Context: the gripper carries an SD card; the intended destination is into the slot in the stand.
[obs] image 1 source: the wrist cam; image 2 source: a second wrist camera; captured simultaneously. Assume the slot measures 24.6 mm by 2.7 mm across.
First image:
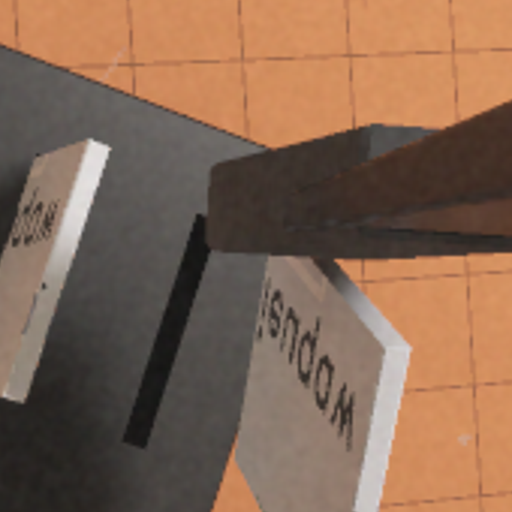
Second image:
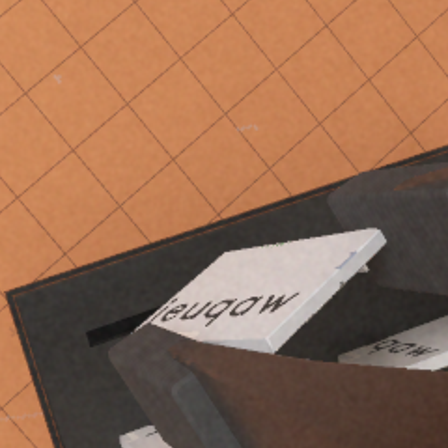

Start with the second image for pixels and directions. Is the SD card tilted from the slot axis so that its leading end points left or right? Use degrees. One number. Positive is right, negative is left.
-20

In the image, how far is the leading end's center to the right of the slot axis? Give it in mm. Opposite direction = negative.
-1.7

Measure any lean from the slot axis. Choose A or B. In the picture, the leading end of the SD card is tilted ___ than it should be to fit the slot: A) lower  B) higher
A

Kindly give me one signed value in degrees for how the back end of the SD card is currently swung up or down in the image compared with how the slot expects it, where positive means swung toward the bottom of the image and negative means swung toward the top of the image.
-7°

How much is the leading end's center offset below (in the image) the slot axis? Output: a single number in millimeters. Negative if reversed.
-3.1

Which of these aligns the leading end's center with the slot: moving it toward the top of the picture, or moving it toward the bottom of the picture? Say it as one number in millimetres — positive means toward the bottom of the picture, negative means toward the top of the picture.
3.1

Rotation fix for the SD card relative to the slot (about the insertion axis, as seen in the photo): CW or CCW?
CW

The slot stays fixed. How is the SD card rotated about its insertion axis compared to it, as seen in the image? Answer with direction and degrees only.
counterclockwise 16 degrees

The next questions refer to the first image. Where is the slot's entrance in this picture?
[171, 330]

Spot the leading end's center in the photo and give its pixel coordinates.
[264, 340]

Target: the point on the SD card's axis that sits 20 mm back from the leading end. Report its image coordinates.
[323, 430]

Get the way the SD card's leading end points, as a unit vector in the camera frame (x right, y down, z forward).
[-0.09, -0.34, 0.94]

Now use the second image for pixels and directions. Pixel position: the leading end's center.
[176, 302]

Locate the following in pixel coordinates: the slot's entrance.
[158, 315]

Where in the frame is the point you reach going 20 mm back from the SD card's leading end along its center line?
[265, 293]

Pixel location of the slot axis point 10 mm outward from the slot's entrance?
[175, 320]

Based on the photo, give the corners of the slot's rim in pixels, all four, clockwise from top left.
[85, 332], [224, 284], [229, 299], [90, 347]

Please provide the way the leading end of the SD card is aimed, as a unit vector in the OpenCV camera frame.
[-0.51, 0.13, 0.85]

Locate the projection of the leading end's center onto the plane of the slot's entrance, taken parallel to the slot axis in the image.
[148, 296]

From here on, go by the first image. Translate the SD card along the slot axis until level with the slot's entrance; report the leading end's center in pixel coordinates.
[204, 335]
